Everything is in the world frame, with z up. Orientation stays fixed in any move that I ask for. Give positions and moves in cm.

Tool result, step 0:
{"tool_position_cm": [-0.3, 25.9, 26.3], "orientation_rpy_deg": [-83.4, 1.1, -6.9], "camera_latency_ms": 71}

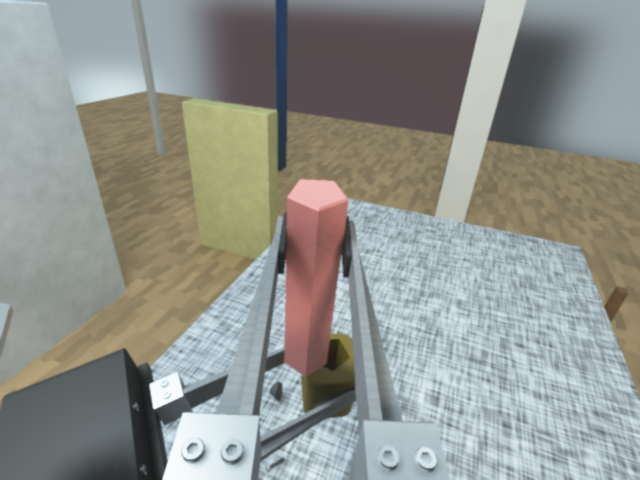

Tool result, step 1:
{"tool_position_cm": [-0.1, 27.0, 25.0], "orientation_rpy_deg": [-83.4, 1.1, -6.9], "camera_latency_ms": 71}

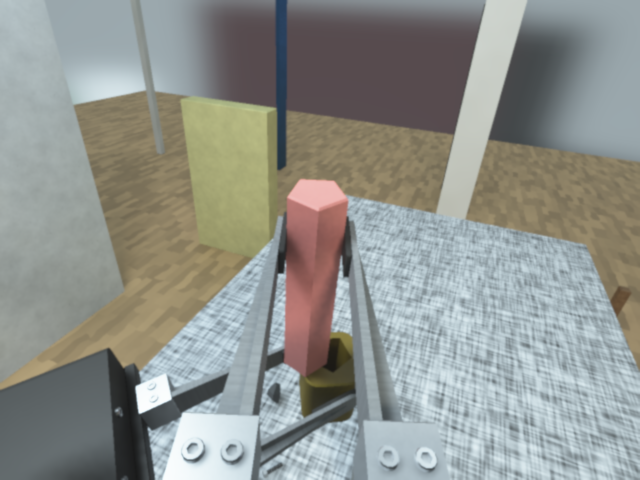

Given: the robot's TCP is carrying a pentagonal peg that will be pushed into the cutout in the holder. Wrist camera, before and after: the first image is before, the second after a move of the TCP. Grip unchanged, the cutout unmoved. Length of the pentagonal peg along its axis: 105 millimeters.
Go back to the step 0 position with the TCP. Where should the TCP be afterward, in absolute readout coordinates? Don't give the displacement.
[-0.3, 25.9, 26.3]
